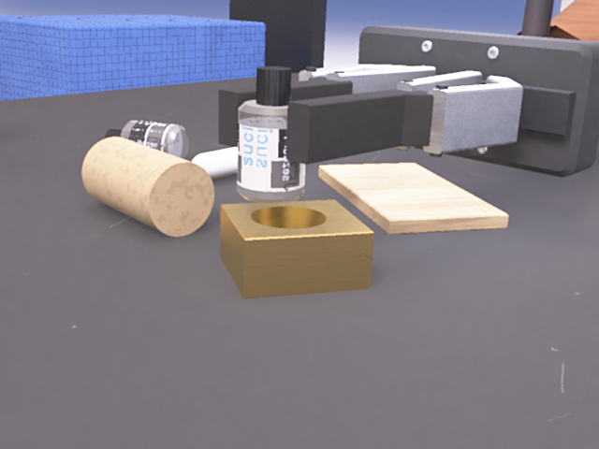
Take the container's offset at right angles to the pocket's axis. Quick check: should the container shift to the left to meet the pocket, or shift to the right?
It should shift to the right.
